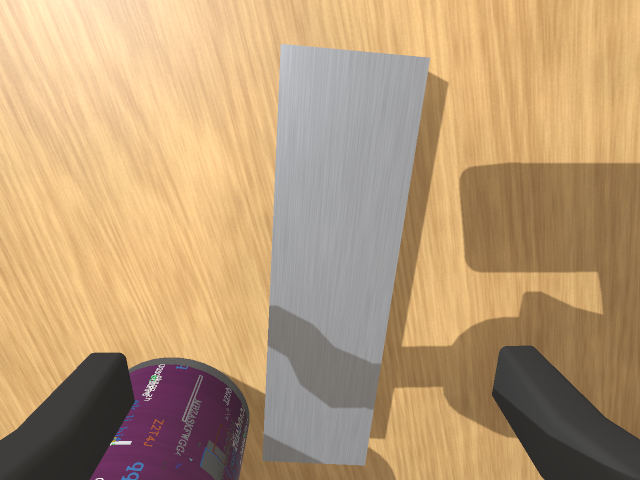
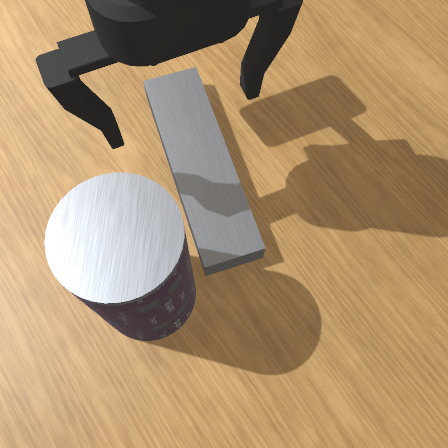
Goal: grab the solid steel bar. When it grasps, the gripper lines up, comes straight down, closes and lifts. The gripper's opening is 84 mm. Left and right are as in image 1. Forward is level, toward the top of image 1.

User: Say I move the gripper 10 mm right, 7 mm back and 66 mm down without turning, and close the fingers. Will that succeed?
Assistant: Yes
